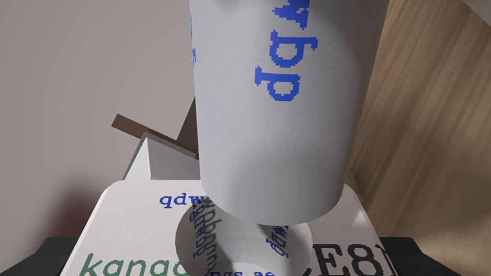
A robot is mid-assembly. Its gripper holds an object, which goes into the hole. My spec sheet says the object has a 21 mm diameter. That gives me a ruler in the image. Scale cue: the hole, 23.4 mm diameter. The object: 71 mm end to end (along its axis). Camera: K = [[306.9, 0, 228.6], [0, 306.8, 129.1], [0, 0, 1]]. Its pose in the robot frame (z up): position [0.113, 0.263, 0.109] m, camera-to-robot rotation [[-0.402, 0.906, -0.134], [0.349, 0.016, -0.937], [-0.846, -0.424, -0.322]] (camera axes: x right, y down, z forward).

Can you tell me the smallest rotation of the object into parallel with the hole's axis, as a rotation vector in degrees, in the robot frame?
[0, 0, 0]
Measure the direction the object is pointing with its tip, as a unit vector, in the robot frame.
[0.71, -0.46, -0.53]
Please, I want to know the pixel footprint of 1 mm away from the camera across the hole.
4.6
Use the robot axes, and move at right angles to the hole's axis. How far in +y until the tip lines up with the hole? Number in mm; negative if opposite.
-1.3
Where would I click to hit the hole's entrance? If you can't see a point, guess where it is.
[243, 233]
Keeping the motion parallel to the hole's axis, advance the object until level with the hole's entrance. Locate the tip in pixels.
[264, 233]
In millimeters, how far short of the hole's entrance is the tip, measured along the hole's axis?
13.1 mm
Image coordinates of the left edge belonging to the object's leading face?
[201, 168]
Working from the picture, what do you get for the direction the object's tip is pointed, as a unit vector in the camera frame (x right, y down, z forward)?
[0.00, 0.86, 0.51]
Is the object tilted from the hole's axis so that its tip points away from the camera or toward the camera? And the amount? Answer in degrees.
0°
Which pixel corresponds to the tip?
[269, 173]
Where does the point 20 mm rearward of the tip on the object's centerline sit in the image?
[281, 40]
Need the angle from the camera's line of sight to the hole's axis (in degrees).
41°
